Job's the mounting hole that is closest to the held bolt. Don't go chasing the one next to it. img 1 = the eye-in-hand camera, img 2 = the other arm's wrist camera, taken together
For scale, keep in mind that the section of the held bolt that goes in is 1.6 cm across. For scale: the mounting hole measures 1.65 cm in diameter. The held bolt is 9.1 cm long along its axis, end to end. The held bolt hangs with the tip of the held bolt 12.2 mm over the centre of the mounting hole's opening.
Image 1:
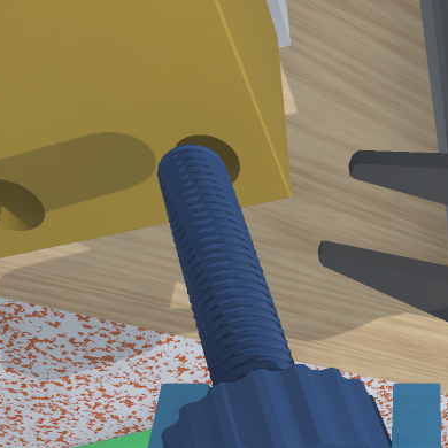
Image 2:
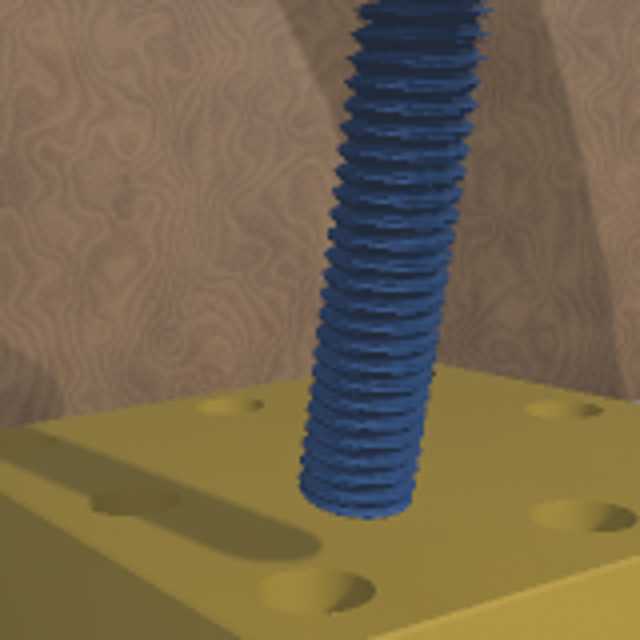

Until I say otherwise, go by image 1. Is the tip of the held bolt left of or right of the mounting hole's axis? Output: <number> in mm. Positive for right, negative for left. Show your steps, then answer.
Tip at (192, 173), mounting hole at (206, 164)
Gap along the axis ≈ 12.2 mm
Pushed straight in, it lands at (192, 139)
Its miss has a component of 13.5 px left
Scale that way ≈ 4.33 px/mm
Offset = 13.5 / 4.33 = 3.1 mm
=> -3.1
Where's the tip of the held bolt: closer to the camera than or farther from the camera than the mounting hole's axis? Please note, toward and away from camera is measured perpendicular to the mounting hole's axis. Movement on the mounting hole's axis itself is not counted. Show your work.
Image 1: tip at (192, 173), mounting hole at (206, 164)
Image 2: tip at (354, 493), mounting hole at (314, 590)
Let g be the gap along the axis, d the offset away from image 1's camera, and s the offset to the right in image 1
s ≈ -3.1 mm
In image 1 it looks 2.4 mm out along the axis: 0.62 g + 0.78 d + 0.01 s = 2.4
In image 2 it looks 13.0 mm out along the axis: 0.93 g - 0.08 d - 0.36 s = 13.0
Solving: g = 12.2 mm, d = -6.6 mm
=> closer
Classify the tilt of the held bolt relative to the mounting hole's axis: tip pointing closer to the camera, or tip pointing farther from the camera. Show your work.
If it were straight, the held bolt would be seen about 39° from end-on
It's seen about 35° from end-on
Its back end leans 39 - 35 = 4° closer to the camera, so its tip points farther from the camera
=> farther
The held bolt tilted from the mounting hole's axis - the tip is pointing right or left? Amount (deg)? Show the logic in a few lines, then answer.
Tip at (192, 173)
50 mm back along its center line: (240, 329)
If it were straight, that would be at (190, 345)
The difference has a component of 49.6 px right
At about 5.33 px/mm, that's 49.6 / 5.33 = 9.3 mm
Its back end leans asin(9.3 / 50) = 11° that way, so its tip points left
=> 11° left
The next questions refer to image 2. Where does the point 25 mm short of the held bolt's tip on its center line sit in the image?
(379, 317)
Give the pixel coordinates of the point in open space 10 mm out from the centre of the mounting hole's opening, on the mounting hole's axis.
(312, 520)
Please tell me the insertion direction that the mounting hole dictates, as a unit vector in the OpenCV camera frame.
[0.04, 0.96, 0.28]
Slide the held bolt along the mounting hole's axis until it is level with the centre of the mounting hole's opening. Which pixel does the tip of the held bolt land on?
(355, 578)
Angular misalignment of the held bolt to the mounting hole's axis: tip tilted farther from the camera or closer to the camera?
farther
